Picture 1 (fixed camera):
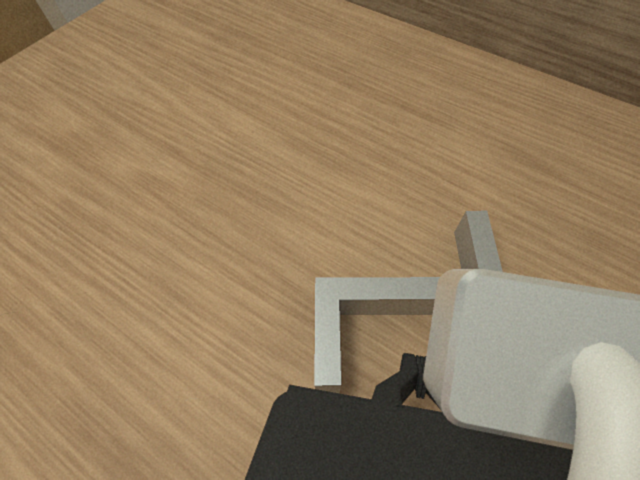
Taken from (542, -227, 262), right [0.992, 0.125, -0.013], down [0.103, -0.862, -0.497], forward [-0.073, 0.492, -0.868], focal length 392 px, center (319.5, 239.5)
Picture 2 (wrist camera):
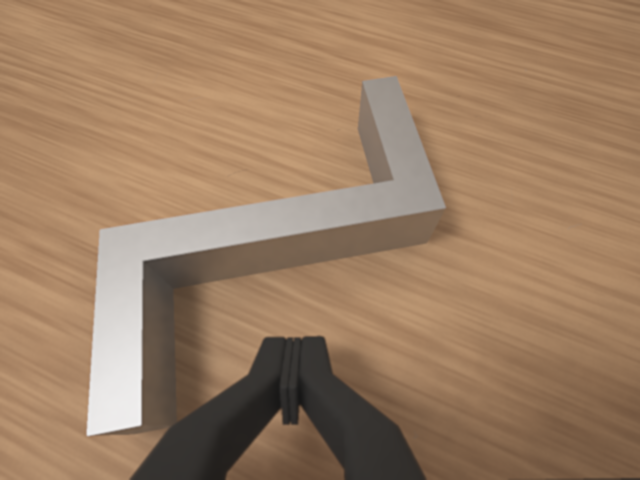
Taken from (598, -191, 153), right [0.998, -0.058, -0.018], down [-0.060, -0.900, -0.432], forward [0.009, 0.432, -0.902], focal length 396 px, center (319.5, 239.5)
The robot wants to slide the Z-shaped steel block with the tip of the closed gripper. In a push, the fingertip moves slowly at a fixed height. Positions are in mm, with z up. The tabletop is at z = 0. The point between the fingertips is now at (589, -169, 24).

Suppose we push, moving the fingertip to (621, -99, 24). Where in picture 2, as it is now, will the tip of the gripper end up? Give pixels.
(369, 165)

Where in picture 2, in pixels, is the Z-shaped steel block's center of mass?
(278, 237)

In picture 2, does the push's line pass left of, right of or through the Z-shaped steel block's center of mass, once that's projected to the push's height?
Right of it

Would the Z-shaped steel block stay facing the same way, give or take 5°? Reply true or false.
false
